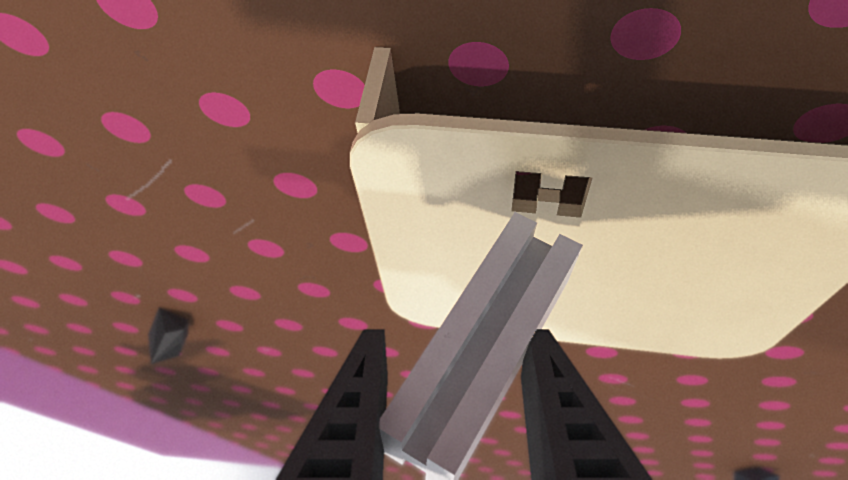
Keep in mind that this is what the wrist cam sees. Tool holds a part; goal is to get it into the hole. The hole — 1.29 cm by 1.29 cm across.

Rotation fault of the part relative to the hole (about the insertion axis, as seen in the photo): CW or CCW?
CW

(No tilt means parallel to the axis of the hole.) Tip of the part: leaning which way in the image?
Right

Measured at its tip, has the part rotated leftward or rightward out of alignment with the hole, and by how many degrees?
Rightward, 22°

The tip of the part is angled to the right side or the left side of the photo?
It is angled to the right side.

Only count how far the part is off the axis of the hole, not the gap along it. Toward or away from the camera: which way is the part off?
Away from the camera

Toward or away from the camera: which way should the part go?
Toward the camera

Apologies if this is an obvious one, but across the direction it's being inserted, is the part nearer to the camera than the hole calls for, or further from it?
further

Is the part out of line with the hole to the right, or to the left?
left

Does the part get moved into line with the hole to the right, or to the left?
right

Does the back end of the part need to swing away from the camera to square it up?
Yes

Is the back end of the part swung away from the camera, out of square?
No
